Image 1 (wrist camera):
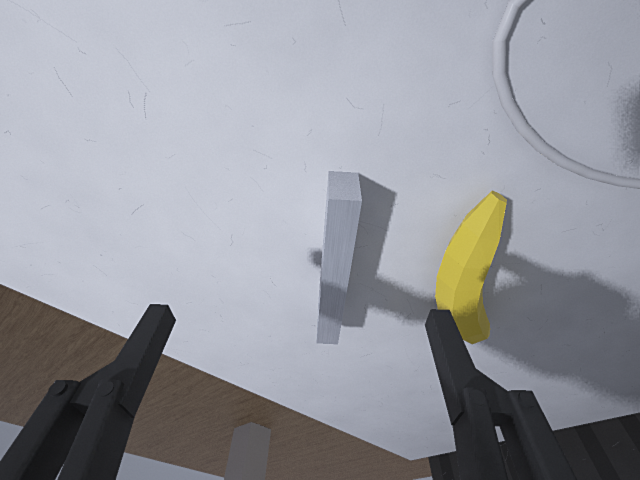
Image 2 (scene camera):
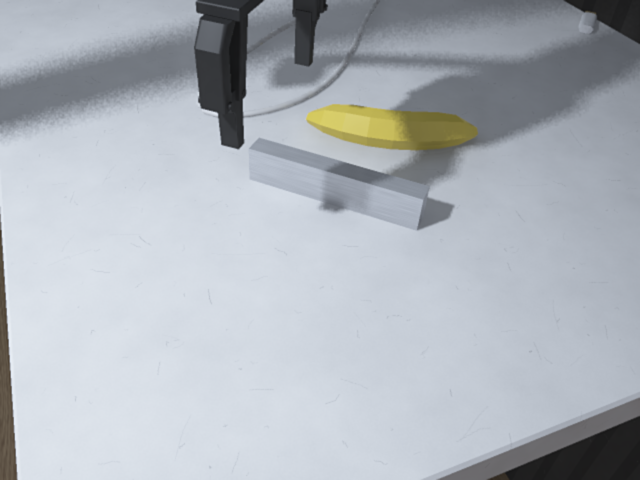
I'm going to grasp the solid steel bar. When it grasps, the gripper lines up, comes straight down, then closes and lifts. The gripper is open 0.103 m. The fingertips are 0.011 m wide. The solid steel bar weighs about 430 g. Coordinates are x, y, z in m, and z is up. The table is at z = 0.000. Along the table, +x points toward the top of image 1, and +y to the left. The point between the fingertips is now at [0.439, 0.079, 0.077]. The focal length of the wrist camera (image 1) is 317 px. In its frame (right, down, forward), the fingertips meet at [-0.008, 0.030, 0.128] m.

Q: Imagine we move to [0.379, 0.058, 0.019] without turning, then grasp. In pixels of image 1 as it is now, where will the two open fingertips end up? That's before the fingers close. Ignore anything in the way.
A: [264, 295] and [419, 298]

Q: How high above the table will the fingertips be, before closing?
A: 0.019 m

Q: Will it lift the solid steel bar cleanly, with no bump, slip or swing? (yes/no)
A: yes
